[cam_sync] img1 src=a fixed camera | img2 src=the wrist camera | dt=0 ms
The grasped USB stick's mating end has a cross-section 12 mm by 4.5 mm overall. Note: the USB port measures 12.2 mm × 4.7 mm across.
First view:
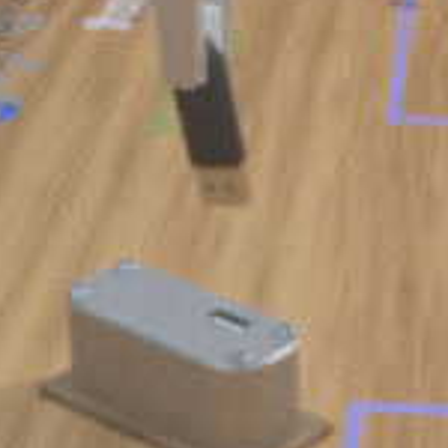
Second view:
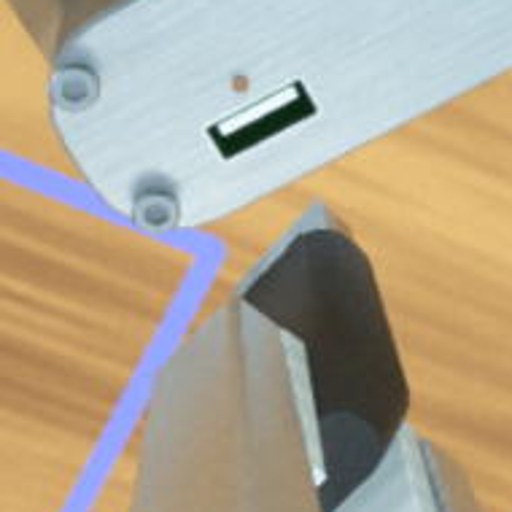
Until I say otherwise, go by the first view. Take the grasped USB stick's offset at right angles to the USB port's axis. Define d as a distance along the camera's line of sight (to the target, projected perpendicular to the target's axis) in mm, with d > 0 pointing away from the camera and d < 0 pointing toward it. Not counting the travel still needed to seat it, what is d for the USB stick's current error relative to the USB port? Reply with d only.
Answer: 0.9
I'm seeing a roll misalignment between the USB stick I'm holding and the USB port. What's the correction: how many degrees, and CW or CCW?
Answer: 19° CW
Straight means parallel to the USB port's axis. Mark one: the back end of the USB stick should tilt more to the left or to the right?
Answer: right
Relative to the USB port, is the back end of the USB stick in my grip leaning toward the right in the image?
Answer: No
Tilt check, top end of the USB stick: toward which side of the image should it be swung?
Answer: Right
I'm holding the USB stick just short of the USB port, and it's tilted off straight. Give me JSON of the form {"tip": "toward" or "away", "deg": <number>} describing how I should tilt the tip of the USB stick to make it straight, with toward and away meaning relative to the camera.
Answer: {"tip": "toward", "deg": 6}
